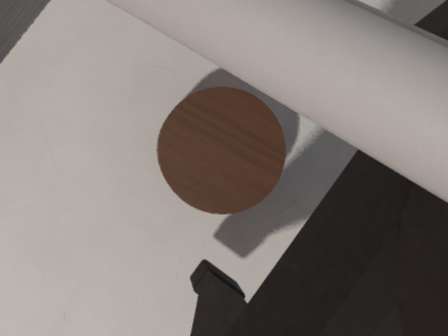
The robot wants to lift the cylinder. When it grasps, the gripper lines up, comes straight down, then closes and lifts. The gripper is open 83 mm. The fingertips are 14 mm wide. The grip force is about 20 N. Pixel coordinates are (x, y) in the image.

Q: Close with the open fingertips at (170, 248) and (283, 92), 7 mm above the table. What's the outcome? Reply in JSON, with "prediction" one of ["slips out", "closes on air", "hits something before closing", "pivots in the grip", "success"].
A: {"prediction": "success"}
